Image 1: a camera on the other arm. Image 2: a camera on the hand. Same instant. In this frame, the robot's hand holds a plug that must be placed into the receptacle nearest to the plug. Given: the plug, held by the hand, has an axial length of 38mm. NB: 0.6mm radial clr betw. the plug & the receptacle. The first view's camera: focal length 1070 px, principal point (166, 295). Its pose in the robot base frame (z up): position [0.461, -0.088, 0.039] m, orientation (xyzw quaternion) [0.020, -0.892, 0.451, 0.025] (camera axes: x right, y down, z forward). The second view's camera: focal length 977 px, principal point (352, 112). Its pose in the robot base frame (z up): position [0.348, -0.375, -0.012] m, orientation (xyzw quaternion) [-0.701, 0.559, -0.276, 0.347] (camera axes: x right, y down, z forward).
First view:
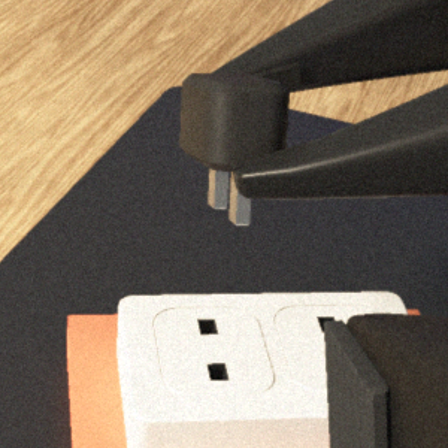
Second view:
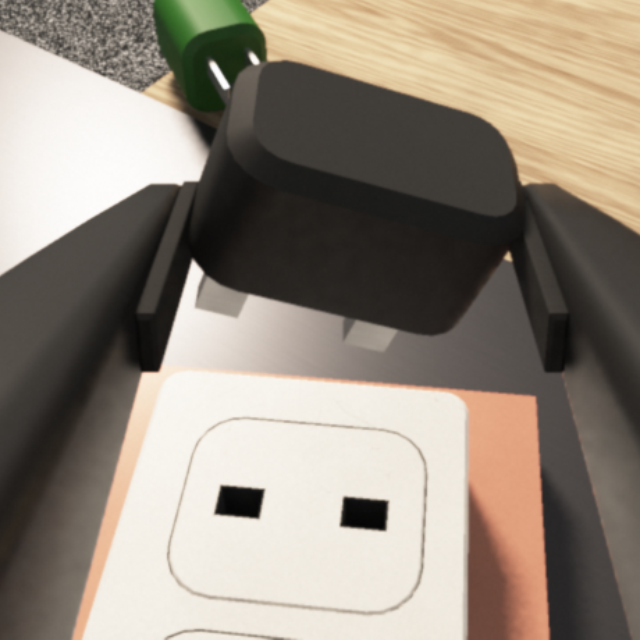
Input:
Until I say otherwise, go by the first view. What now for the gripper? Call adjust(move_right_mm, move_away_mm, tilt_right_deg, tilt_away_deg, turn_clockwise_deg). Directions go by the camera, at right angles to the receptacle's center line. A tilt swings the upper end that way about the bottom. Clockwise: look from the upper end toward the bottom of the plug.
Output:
adjust(-0.1, 0.1, 4, -20, 6)
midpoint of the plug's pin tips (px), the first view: (228, 215)
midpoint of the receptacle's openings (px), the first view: (212, 348)
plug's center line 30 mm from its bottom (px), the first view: (233, 108)
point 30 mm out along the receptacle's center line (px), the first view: (221, 269)
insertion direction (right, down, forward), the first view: [-0.06, 0.80, 0.59]
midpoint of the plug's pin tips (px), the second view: (290, 321)
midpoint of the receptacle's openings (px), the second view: (301, 507)
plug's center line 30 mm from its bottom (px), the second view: (364, 181)
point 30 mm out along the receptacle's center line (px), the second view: (295, 401)
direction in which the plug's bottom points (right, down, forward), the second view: [-0.35, 0.72, 0.61]
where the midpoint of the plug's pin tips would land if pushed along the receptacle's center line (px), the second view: (301, 507)
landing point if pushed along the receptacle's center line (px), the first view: (212, 348)
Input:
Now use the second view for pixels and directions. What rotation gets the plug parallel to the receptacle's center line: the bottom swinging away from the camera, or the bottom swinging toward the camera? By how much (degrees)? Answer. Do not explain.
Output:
toward, 5°
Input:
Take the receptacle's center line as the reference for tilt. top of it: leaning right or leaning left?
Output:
right
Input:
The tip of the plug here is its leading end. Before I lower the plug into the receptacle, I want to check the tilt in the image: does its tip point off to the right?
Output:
No
